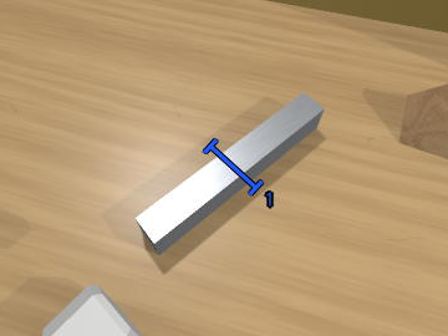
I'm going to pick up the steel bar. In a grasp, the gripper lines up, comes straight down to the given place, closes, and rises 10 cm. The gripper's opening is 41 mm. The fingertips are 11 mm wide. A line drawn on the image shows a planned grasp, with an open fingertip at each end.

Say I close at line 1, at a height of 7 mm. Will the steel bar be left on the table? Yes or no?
No
